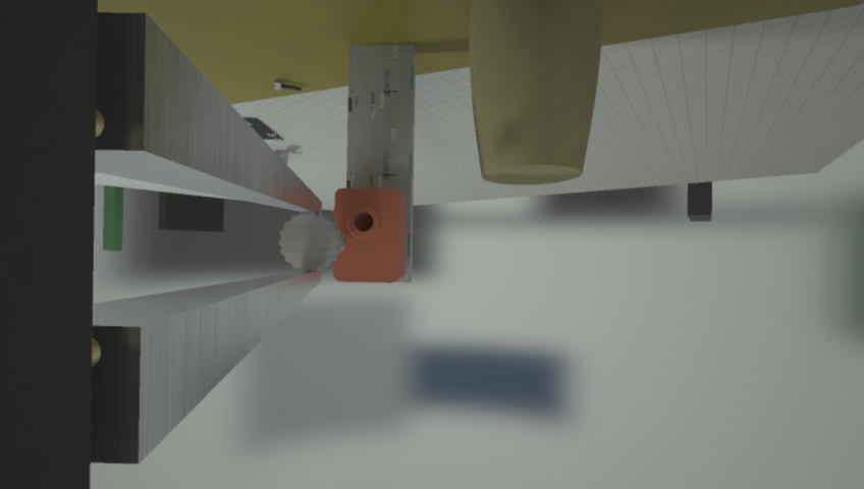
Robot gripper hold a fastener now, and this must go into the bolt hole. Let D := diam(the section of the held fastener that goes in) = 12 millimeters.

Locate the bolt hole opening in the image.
x=363, y=221

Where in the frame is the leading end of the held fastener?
x=337, y=242

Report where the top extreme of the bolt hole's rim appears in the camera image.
x=365, y=212

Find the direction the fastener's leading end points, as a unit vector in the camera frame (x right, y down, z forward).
[0.02, 0.00, 1.00]

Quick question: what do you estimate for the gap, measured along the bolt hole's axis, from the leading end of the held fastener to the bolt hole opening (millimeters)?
14

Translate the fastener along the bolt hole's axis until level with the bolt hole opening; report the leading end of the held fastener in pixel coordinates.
x=344, y=242

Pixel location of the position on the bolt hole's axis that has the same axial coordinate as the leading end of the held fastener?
x=357, y=220

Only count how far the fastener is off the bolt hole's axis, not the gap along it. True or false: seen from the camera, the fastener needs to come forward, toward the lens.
True

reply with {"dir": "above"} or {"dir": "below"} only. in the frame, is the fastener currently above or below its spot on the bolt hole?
{"dir": "below"}

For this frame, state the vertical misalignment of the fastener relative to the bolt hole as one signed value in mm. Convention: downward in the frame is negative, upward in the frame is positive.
-15 mm

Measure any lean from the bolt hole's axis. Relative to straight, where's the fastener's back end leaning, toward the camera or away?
It's leaning toward the camera.

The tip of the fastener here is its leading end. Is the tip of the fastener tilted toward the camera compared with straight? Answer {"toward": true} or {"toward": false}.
{"toward": false}

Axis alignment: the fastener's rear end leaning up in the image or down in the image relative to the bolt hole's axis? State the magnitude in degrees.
0.2 degrees down
